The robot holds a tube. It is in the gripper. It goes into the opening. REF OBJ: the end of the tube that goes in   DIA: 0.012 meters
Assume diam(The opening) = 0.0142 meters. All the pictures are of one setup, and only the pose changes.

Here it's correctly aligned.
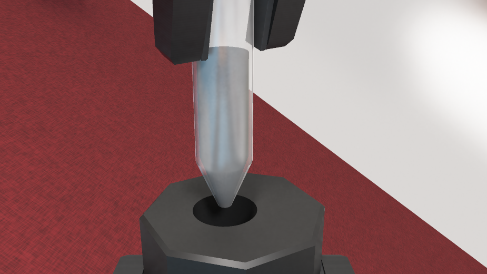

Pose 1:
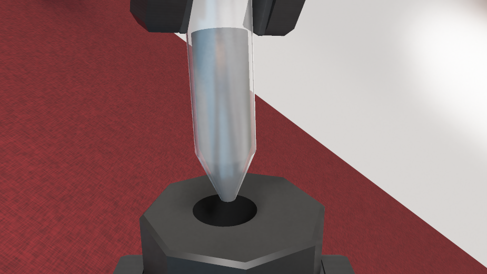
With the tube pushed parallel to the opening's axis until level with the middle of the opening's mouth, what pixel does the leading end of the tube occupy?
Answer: (228, 224)

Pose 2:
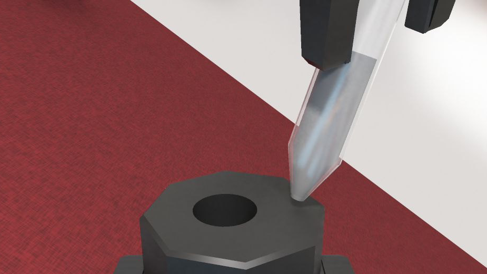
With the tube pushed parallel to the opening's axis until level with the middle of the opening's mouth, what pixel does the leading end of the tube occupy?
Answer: (297, 205)

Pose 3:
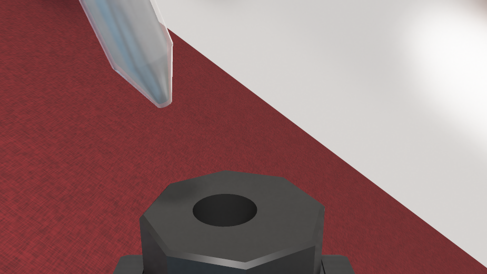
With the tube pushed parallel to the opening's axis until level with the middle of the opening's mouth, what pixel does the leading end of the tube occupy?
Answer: (171, 218)

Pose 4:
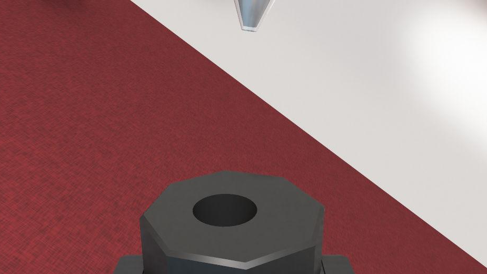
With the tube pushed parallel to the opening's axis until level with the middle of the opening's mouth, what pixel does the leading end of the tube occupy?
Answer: (248, 206)

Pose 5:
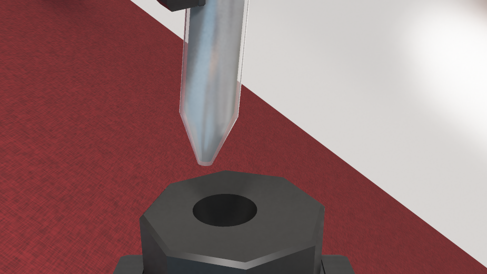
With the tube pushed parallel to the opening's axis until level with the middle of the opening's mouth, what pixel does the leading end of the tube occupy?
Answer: (206, 210)

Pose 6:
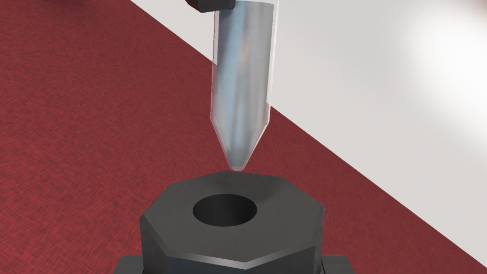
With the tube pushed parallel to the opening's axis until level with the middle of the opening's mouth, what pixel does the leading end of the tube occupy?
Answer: (236, 211)

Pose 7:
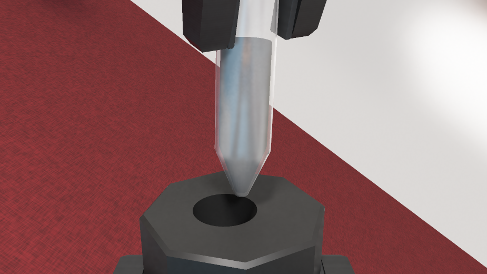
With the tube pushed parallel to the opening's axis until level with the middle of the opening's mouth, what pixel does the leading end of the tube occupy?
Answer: (241, 204)
